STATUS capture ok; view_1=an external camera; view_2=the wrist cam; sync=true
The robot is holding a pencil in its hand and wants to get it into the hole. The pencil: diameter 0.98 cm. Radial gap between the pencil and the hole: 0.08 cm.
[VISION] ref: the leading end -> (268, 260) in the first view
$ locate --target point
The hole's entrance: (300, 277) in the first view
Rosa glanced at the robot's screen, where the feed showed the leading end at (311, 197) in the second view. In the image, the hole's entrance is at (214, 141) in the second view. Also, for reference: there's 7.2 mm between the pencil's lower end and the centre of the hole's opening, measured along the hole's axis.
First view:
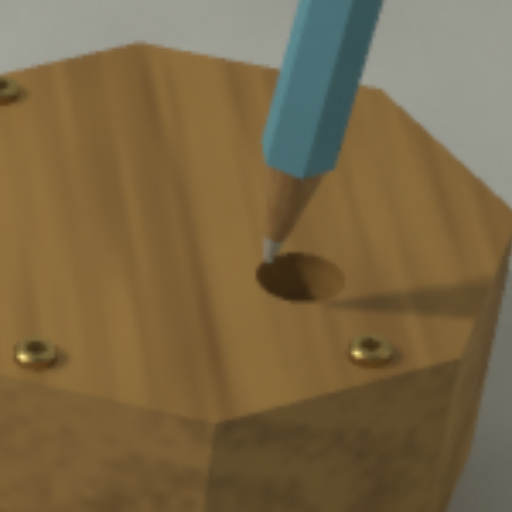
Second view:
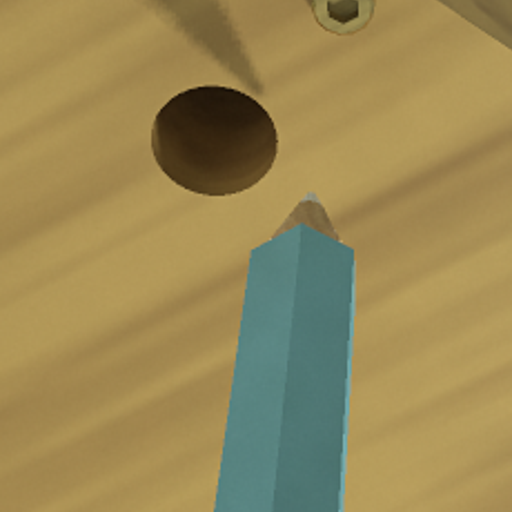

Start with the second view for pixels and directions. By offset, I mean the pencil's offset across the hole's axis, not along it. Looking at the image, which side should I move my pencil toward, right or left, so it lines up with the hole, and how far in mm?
Left, 9.1 mm

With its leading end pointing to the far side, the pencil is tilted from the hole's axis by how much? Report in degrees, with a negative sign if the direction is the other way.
+6

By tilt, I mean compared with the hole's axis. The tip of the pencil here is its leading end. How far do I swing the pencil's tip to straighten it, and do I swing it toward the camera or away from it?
6°, toward the camera

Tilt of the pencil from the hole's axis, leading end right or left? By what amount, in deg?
1° right
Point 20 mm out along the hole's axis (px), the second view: (197, 259)
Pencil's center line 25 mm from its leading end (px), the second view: (298, 327)
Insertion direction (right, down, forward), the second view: [-0.02, -0.51, 0.86]
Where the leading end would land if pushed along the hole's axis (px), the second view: (314, 156)
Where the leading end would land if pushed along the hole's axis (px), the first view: (261, 308)
